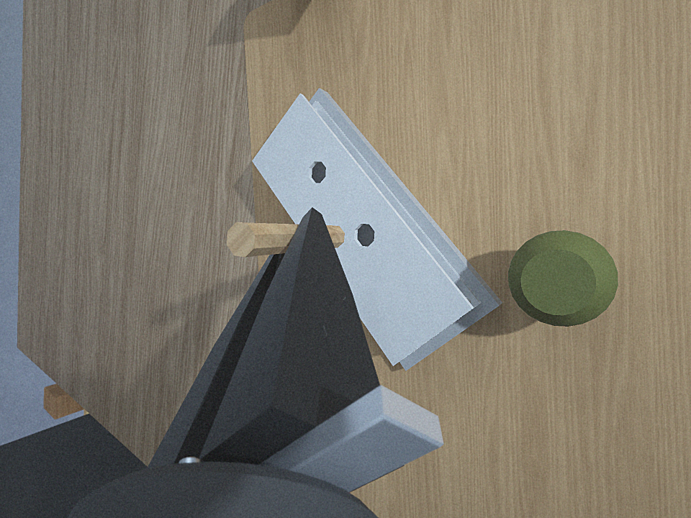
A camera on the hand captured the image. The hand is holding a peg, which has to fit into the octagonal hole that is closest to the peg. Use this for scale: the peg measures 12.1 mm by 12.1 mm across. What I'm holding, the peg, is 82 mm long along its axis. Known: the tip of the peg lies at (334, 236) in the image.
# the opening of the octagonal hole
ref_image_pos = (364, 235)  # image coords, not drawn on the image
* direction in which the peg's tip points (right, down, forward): [0.39, -0.07, 0.92]
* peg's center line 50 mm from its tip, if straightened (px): (271, 238)
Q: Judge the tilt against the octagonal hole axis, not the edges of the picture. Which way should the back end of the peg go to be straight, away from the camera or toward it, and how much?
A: Away from the camera, 10 degrees.
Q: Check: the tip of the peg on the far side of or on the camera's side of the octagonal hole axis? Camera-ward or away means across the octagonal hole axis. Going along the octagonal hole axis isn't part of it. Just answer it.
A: far side
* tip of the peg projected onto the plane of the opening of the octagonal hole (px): (359, 235)
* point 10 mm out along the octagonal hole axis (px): (355, 235)
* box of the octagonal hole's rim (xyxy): [354, 223, 374, 246]
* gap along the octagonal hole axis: 27.9 mm
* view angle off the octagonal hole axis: 30 degrees
